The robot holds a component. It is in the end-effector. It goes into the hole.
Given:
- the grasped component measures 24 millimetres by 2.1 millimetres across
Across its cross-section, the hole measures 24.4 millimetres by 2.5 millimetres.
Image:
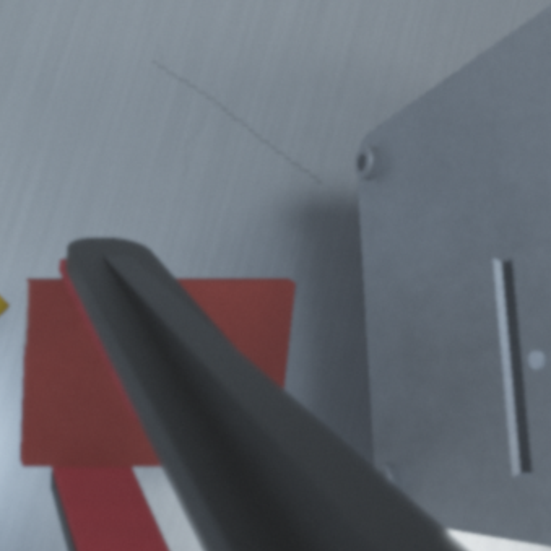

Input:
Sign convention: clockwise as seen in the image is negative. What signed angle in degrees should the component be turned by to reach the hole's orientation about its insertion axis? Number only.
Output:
25

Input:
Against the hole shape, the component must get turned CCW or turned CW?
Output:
CCW

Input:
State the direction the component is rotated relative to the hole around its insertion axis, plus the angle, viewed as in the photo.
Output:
clockwise, 25°

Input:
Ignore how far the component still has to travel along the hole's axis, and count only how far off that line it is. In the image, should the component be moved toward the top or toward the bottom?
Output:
Top

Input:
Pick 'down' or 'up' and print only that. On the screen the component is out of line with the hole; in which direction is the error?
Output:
down

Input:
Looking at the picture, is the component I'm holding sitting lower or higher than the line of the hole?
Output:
lower

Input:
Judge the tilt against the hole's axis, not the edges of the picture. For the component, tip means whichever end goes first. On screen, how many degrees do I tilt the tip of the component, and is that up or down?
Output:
3°, down

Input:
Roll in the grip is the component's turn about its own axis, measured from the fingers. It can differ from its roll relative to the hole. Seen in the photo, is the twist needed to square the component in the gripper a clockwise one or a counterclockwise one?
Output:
It's a clockwise twist.

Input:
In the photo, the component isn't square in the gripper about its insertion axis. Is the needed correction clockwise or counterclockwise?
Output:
Clockwise

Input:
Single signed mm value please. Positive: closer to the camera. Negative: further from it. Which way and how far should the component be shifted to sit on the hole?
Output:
7

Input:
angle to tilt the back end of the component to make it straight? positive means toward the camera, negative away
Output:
-3°

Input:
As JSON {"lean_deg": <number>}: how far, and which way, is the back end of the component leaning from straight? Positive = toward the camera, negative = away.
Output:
{"lean_deg": 3}

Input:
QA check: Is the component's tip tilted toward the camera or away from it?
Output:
The tip is tilted 3° away from the camera.
